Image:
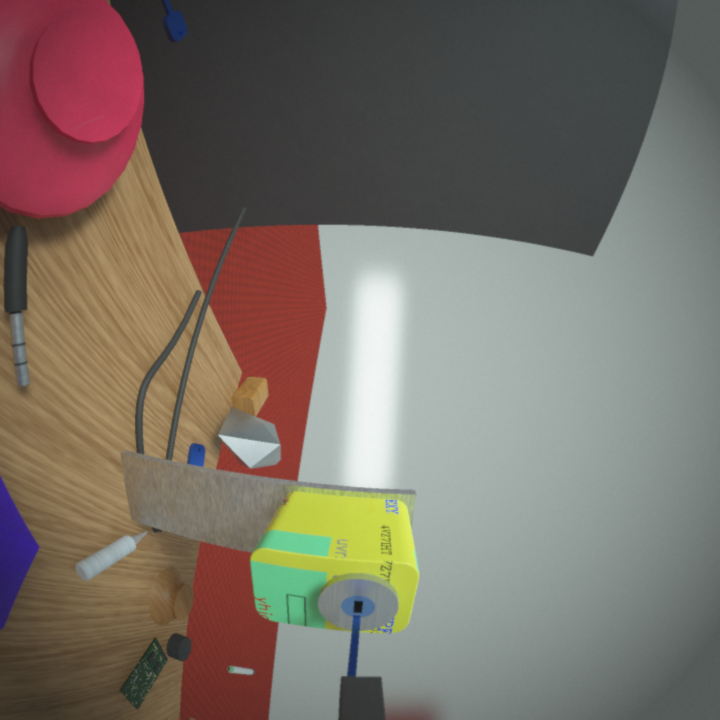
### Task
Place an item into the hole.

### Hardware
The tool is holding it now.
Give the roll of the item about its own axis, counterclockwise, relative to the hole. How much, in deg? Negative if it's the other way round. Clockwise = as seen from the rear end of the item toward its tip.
0
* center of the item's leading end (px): [356, 617]
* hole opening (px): [358, 607]
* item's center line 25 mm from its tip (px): [351, 672]
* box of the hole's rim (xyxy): [353, 600, 363, 613]
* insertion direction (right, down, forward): [0.08, -0.07, 0.99]
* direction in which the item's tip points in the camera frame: [0.08, -0.08, 0.99]
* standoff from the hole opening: 5.3 mm
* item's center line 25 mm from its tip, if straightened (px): [351, 672]
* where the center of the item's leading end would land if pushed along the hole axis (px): [357, 606]
